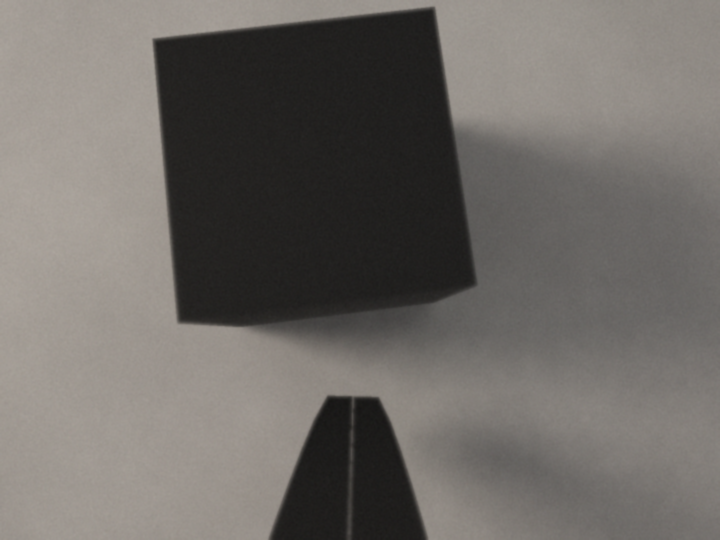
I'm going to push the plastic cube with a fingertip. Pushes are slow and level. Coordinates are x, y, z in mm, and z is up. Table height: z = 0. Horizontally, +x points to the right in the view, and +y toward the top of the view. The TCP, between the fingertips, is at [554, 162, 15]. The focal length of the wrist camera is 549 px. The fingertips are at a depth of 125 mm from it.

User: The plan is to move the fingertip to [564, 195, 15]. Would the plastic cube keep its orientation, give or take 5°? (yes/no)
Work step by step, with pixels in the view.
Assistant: The push goes from [352, 415] to [397, 270].
In the view, it goes mostly up.
The center of mass is at [320, 195]. Projected to the push's height, it's at [322, 207].
The push's line passes right of the center of mass.
Pushing up, right of the center of mass, turns it counterclockwise.
Answer: no
